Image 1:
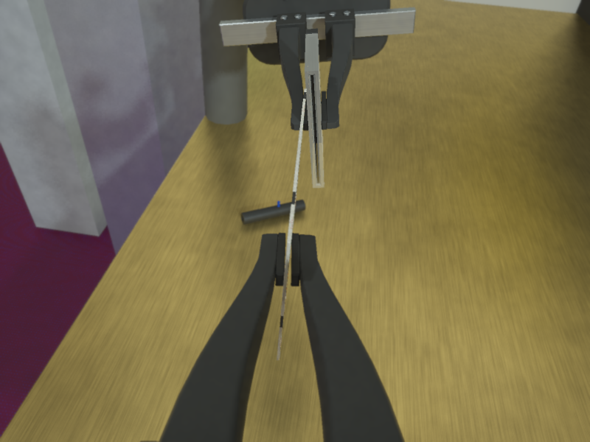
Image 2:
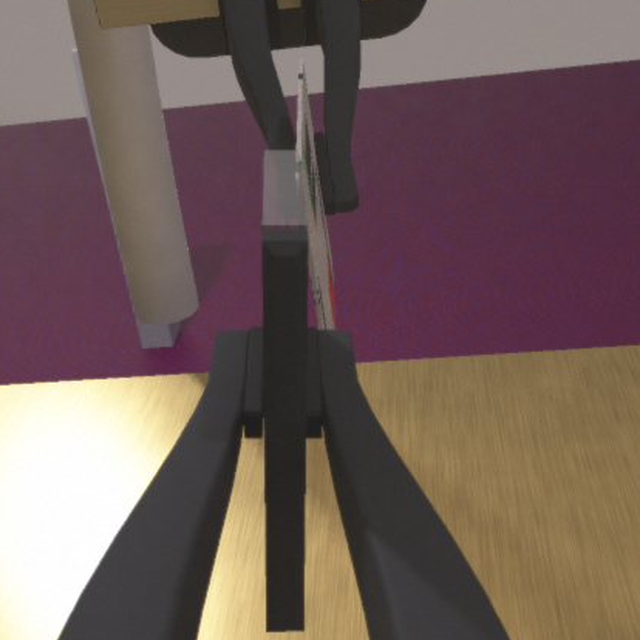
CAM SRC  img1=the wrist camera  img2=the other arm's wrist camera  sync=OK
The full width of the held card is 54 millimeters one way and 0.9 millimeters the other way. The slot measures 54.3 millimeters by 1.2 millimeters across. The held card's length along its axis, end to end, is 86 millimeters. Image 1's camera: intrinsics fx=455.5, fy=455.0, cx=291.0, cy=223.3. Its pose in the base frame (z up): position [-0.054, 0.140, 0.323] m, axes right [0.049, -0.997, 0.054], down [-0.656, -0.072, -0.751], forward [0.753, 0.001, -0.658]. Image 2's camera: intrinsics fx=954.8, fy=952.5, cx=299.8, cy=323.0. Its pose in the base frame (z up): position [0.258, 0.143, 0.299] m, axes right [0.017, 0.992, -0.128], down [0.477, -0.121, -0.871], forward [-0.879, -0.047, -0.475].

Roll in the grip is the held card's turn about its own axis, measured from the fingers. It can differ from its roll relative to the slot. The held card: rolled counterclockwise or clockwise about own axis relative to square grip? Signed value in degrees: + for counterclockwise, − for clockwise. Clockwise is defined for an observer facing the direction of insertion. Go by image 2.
-2.6
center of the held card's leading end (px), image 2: (320, 326)

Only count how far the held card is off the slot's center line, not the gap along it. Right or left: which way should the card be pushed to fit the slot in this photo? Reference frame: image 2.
It should be pushed to the left.

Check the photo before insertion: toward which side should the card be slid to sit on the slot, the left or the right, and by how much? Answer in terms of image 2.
The left, 6.6 mm
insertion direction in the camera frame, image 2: [0.03, 0.42, -0.91]

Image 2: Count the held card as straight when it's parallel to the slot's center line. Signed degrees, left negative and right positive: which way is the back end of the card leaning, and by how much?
+2.2°

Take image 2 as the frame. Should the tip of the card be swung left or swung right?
It should be swung right.
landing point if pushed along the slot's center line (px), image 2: (322, 337)
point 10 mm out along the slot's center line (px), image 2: (281, 298)
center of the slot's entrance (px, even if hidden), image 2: (281, 322)

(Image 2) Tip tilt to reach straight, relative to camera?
2.9° toward the camera.

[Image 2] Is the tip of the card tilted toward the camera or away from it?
away
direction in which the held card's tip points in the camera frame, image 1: [0.07, -0.66, 0.74]
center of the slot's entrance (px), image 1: (315, 135)

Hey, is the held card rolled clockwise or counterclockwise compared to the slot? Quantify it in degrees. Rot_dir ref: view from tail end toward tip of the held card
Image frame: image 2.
clockwise, 8.8°

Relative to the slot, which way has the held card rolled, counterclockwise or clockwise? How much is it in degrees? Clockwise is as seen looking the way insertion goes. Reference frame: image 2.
clockwise, 8.8°
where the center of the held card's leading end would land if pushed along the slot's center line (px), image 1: (300, 141)

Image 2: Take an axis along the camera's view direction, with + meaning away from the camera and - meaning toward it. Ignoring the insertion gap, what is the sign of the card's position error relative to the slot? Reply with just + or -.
+

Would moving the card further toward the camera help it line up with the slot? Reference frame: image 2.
Yes
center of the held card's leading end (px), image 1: (299, 147)
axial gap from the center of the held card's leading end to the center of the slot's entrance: 4.4 mm
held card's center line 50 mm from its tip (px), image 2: (318, 219)
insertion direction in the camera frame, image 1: [0.03, -0.70, 0.71]
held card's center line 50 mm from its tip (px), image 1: (291, 225)

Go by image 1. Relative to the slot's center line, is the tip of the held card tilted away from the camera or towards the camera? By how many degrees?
away, 2.9°

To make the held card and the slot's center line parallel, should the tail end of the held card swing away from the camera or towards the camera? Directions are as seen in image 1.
away
